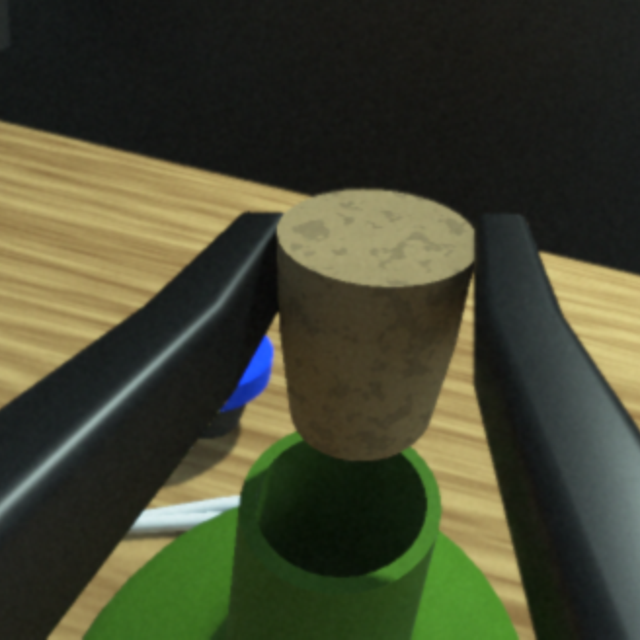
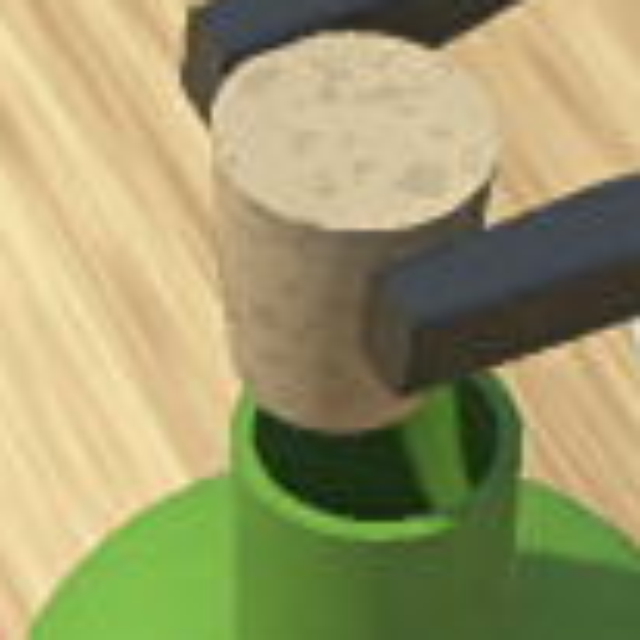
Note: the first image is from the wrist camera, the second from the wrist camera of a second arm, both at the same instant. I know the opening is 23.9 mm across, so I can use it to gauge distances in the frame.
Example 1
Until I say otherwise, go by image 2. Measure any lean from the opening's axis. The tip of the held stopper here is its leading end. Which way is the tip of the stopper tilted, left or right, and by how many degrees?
Left, 3 degrees
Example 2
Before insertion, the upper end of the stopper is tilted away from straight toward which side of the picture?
Right
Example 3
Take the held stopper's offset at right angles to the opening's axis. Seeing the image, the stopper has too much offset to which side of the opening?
The left
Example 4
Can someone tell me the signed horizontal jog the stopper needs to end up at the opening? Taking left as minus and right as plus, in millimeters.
+3.8 mm
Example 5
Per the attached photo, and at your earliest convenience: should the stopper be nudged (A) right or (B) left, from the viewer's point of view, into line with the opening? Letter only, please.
A
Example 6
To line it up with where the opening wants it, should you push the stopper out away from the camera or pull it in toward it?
Push out
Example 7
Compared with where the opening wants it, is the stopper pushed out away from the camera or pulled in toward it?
Pulled in
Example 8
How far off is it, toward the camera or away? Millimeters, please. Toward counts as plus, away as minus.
+2.2 mm
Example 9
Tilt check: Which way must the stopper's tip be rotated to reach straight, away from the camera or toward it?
The tip must be rotated 2° toward the camera.
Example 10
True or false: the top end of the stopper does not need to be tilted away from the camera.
False
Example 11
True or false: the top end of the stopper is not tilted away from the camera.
True
